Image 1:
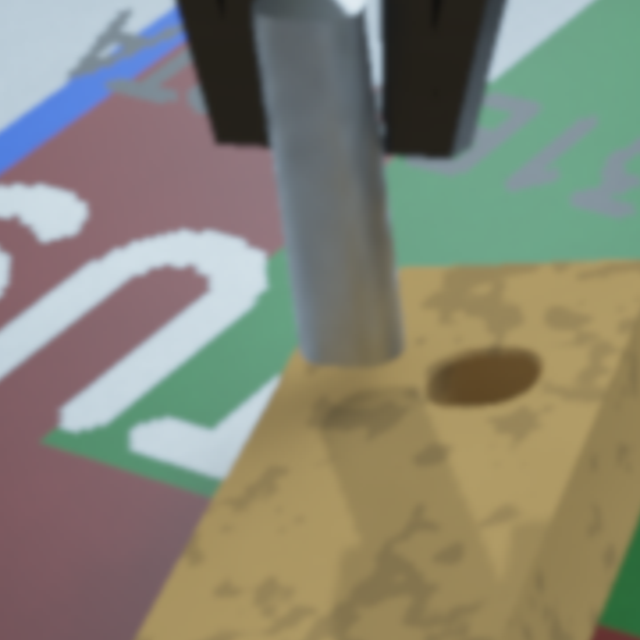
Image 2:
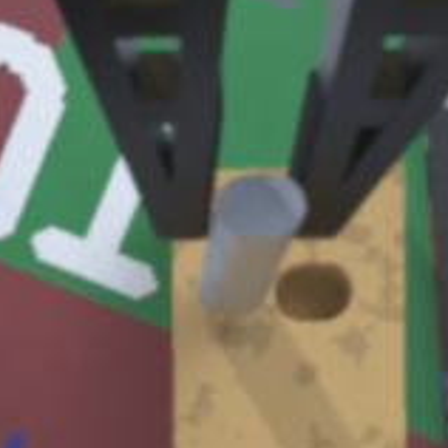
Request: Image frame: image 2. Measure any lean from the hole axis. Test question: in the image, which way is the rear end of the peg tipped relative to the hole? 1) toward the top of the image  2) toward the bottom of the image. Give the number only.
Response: 1
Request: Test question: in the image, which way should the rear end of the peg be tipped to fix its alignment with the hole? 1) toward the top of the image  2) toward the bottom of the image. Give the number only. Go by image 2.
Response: 2
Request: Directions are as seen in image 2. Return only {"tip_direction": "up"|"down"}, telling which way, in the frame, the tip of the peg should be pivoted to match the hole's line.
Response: {"tip_direction": "up"}
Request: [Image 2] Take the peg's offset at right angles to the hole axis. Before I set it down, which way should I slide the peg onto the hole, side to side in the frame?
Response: Right
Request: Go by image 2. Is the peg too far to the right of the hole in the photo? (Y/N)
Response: N
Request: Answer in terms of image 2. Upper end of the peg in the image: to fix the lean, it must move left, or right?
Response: left
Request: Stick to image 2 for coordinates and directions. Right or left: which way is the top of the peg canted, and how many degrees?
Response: Right, 6.8 degrees
